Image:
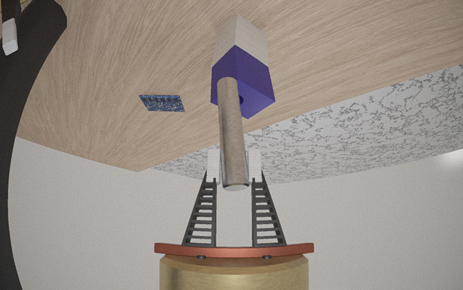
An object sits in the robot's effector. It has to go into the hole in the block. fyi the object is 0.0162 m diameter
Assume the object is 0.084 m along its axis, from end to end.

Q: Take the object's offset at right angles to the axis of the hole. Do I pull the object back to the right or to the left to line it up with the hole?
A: right
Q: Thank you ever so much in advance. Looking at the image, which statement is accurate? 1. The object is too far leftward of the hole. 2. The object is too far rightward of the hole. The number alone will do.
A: 1
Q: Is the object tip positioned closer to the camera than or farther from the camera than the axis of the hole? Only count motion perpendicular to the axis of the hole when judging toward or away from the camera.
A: closer
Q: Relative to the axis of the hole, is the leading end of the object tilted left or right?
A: left
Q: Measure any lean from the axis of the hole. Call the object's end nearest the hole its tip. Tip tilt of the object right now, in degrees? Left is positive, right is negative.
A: +2.4°
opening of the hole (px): (233, 100)
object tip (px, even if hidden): (227, 83)
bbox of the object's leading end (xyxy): [218, 77, 235, 89]
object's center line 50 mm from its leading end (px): (231, 138)
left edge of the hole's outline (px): (223, 101)
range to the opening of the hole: 18.6 cm
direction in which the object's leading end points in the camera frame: [-0.08, -0.90, 0.43]
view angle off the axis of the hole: 51.0°
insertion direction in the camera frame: [-0.04, -0.90, 0.43]
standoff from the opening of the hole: 4.7 mm
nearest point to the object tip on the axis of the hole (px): (233, 104)
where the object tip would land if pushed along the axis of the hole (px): (227, 79)
